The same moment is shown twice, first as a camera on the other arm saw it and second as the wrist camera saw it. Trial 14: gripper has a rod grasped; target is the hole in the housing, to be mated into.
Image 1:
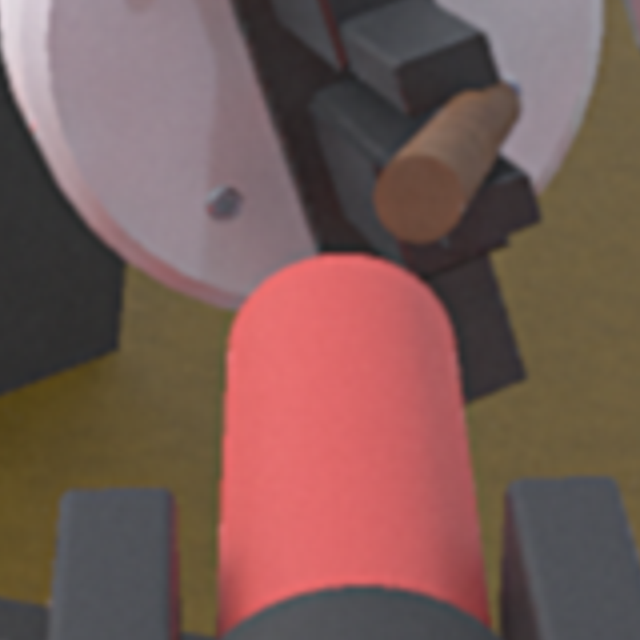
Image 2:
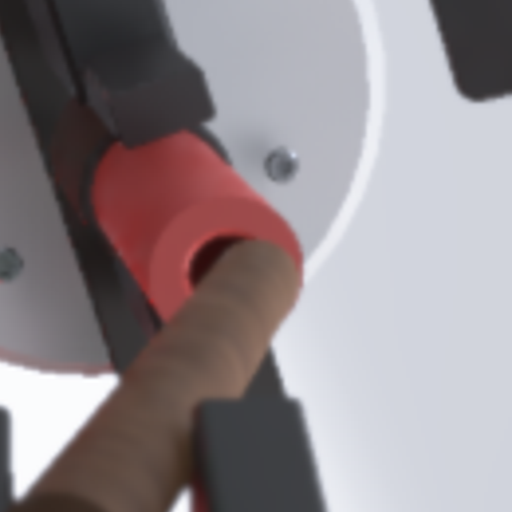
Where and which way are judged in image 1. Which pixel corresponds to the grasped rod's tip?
(418, 197)

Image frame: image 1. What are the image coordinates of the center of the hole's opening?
(341, 355)

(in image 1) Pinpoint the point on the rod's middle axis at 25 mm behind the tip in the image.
(448, 160)

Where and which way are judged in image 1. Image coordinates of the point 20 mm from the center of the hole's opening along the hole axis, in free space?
(335, 226)

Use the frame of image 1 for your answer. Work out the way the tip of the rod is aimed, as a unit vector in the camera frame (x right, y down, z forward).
[-0.17, 0.18, -0.97]

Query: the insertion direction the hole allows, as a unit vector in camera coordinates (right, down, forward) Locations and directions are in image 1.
[0.00, 0.47, -0.88]

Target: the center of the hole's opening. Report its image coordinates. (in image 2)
(227, 273)

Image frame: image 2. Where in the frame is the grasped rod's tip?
(257, 281)

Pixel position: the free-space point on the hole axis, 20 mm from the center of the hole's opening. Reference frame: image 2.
(272, 327)

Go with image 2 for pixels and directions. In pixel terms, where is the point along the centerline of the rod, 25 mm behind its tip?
(214, 342)

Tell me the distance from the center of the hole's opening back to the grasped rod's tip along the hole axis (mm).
27 mm

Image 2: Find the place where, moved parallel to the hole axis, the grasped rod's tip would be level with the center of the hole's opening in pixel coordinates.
(196, 212)

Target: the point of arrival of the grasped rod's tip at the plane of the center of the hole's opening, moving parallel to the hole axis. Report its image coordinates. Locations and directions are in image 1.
(440, 368)

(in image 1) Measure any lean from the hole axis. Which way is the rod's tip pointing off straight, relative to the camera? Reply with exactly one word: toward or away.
toward

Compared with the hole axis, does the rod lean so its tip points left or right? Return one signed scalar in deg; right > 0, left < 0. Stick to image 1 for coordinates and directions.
-8

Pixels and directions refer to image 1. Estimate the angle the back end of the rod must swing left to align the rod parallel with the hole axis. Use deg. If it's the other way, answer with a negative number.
8

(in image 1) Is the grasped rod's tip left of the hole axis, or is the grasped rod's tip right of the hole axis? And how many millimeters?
right, 7 mm

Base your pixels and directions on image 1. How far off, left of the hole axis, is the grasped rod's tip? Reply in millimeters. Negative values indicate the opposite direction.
-7

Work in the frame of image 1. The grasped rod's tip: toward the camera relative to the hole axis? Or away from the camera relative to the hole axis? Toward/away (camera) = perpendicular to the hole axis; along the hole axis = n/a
away

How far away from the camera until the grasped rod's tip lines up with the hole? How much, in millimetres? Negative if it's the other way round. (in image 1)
-2

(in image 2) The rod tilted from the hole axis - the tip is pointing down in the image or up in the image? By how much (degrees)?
down, 4 degrees

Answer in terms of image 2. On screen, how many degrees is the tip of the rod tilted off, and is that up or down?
4°, down
